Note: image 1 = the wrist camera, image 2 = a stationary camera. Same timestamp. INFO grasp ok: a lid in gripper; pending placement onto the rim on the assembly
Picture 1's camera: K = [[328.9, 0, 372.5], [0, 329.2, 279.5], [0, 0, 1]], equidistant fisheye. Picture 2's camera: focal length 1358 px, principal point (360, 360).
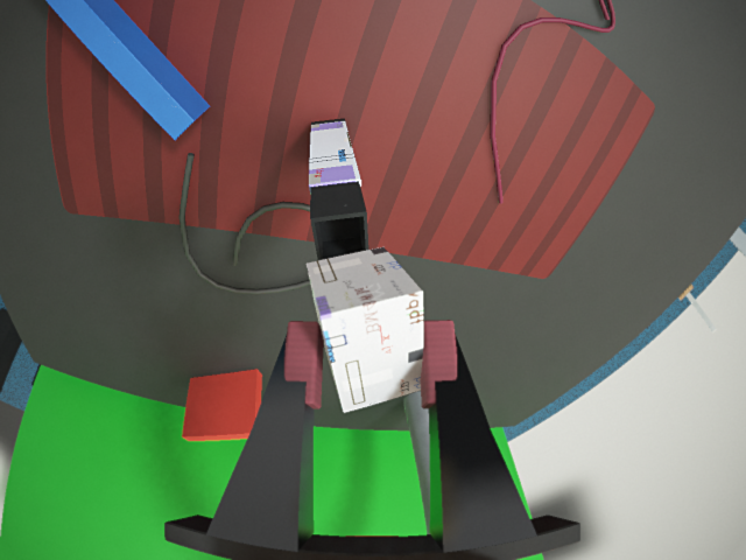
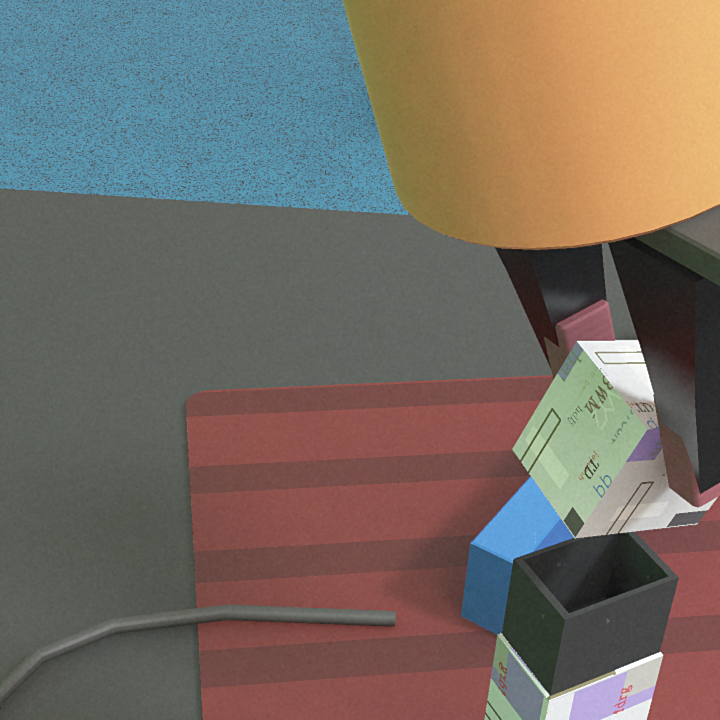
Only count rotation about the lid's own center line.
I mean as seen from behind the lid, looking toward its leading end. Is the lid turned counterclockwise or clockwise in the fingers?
Counterclockwise
